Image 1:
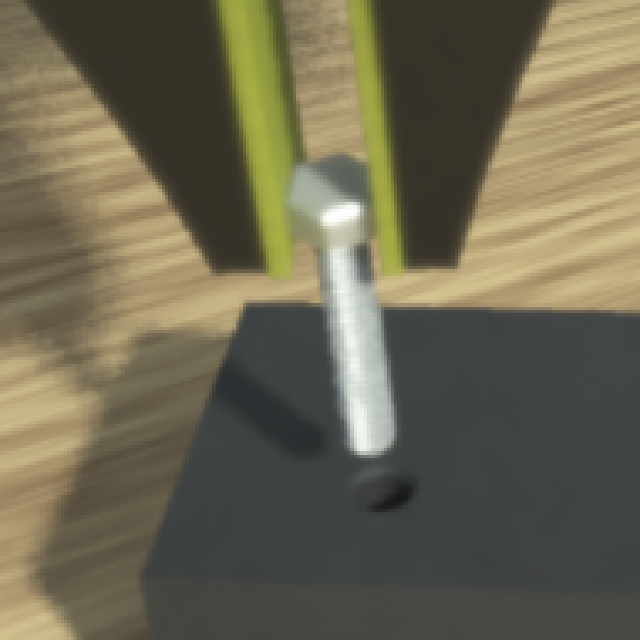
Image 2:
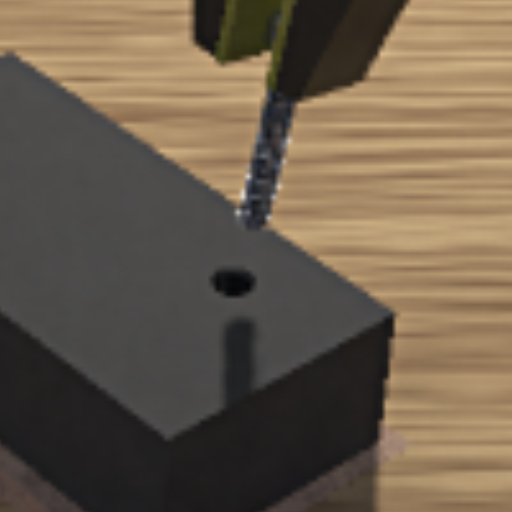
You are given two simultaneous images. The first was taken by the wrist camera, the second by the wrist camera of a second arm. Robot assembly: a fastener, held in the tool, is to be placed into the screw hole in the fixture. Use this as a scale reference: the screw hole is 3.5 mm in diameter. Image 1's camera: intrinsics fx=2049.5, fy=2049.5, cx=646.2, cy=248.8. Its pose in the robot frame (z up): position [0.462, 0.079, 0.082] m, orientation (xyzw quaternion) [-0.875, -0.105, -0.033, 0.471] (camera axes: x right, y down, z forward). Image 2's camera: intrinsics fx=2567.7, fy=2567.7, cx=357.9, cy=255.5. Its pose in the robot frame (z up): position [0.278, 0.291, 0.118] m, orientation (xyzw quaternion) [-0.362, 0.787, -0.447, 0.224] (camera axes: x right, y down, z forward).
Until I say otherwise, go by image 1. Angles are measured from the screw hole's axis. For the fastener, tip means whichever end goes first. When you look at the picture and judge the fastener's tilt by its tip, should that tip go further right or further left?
The tip should go further left.
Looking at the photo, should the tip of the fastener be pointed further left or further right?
It should be pointed further left.
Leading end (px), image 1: (370, 436)
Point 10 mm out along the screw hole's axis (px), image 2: (239, 193)
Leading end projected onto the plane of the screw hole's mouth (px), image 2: (248, 273)
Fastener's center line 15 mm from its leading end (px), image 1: (343, 255)
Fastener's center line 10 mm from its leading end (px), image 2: (274, 126)
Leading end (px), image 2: (252, 223)
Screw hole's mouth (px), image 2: (233, 282)
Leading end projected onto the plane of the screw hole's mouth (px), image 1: (377, 510)
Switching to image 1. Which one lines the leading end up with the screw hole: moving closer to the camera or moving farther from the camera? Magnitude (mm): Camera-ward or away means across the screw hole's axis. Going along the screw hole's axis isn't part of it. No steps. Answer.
2.0 mm farther
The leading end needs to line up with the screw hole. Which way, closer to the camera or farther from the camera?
Farther
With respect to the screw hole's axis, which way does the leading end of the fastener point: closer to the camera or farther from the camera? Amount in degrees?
11° farther
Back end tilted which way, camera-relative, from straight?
Toward the camera.
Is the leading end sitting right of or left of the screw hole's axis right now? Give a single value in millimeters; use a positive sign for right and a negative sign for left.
-0.4
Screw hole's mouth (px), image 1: (381, 488)
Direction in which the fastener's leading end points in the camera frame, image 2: [-0.21, 0.87, 0.45]
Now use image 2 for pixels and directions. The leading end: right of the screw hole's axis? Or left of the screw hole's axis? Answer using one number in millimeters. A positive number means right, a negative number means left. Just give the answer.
1.4
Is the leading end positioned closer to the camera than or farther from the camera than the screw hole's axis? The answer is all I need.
Farther
